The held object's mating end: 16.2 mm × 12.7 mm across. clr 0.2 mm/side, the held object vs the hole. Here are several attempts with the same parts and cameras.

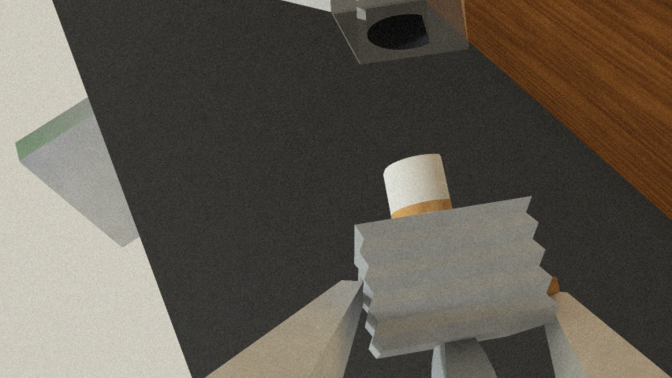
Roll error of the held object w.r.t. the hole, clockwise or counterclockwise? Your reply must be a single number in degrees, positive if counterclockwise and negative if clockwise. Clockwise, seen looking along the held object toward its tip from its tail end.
-14

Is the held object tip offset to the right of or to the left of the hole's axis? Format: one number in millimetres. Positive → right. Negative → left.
0.7

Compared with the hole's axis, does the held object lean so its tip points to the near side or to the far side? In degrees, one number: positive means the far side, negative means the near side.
1

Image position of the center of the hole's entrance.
[404, 32]

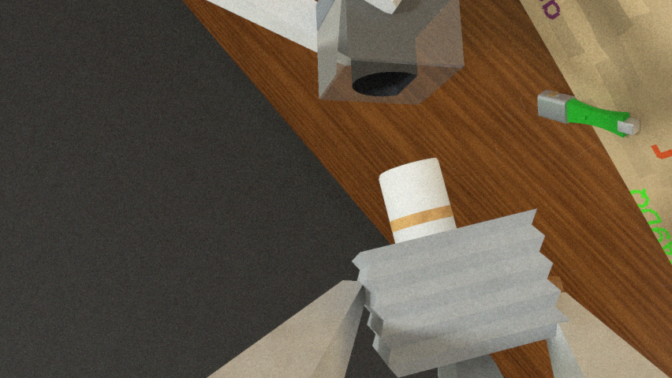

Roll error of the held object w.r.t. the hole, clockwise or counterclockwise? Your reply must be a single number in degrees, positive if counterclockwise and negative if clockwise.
14

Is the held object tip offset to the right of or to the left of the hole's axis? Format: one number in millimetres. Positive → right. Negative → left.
4.6

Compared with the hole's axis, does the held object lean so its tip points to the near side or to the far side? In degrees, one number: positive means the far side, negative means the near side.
-4

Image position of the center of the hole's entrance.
[387, 84]

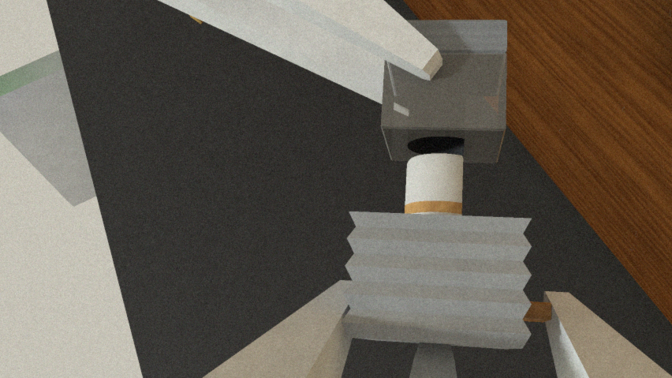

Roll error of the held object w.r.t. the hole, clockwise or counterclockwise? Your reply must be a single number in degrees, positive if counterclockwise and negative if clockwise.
0

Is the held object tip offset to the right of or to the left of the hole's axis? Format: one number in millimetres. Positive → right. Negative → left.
0.0

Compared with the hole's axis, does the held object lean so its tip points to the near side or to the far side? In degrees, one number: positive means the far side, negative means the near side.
0

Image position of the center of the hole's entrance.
[442, 147]

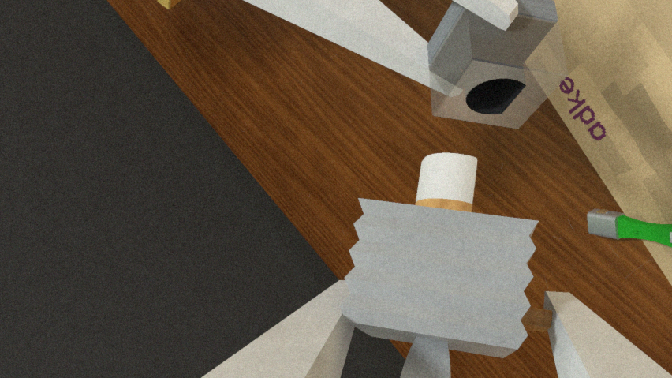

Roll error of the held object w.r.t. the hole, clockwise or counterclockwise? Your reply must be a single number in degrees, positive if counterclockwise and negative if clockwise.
23

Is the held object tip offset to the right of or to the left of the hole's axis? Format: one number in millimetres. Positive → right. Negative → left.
-11.4

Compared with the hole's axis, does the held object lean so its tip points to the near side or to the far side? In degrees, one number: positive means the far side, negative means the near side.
-10

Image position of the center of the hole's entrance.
[497, 97]

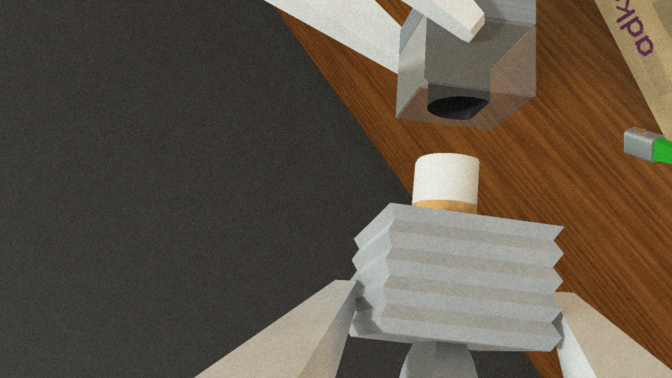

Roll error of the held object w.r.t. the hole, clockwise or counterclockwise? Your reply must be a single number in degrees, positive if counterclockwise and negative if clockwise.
1

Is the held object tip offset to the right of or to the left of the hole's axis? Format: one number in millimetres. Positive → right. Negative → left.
-2.1

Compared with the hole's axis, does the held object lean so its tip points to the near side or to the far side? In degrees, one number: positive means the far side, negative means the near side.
2

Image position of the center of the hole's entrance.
[461, 108]

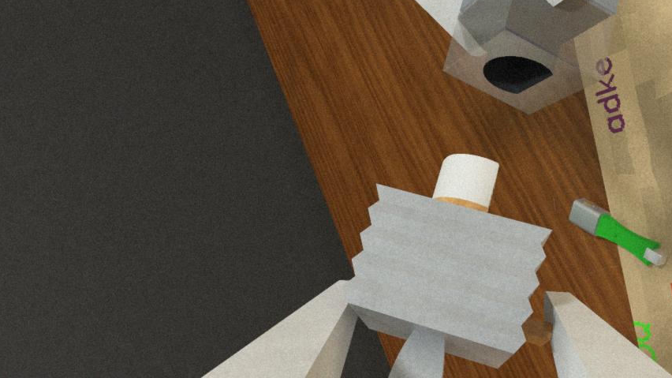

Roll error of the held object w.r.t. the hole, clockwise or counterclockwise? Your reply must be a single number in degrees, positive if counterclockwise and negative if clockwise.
30

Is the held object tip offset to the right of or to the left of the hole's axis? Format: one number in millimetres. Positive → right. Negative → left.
-3.9

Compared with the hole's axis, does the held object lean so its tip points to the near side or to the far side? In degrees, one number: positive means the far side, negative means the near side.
-2

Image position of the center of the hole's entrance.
[518, 76]
